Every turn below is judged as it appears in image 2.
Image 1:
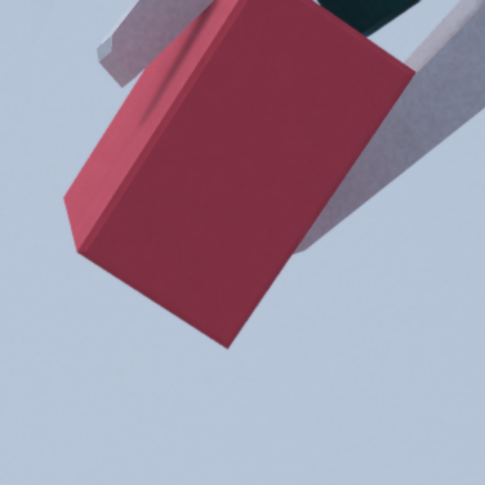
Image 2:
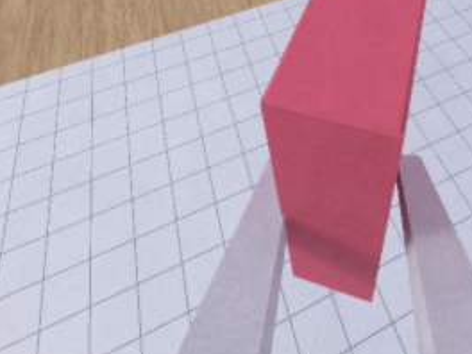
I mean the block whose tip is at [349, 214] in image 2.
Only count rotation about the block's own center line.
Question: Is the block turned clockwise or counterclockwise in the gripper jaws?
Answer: clockwise

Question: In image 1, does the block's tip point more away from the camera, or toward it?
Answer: toward

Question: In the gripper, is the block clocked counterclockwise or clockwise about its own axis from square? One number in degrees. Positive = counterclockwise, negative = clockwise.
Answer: -14
